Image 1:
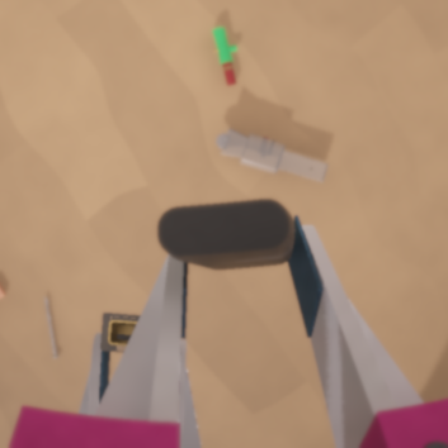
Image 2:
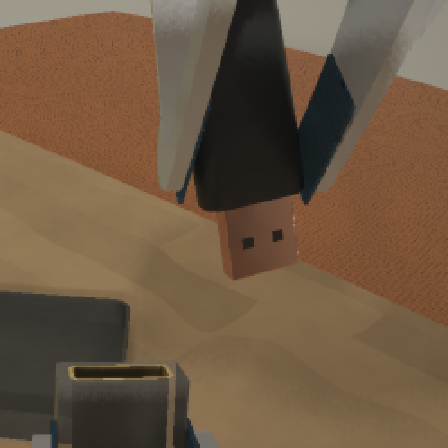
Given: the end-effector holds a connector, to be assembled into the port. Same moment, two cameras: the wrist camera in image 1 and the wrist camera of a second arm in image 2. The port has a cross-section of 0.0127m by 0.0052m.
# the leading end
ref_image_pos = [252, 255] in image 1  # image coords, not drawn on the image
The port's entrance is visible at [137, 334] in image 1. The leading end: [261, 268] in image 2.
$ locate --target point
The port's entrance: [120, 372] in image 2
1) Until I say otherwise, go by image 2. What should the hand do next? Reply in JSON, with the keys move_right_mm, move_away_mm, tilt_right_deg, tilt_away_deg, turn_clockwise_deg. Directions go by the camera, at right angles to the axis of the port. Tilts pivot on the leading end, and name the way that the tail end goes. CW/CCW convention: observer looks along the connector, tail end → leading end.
{"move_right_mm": -20.3, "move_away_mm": -24.7, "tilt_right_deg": 10, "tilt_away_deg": 10, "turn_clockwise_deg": 4}

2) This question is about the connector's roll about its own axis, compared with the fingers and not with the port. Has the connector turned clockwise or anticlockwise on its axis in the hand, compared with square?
anticlockwise

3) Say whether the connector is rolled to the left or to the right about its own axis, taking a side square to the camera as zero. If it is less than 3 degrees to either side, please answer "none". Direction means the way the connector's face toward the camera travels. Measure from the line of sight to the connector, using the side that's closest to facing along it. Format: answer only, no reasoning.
right

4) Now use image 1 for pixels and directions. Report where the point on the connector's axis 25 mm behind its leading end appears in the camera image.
[241, 245]

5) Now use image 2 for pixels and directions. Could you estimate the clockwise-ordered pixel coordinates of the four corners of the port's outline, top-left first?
[72, 367], [163, 365], [170, 377], [74, 379]

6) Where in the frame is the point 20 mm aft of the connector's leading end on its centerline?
[245, 150]

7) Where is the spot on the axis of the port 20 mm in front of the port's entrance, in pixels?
[123, 225]

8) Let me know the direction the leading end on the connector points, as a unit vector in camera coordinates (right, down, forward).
[0.20, 0.96, 0.21]

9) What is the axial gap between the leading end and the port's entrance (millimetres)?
10.9

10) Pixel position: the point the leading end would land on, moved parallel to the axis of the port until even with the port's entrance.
[257, 332]

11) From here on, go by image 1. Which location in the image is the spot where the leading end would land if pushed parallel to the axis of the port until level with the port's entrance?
[246, 263]

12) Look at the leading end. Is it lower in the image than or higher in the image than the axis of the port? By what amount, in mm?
18.4 mm higher

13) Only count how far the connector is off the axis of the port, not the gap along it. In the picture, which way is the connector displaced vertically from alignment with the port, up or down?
Up

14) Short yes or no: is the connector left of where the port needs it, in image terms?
No
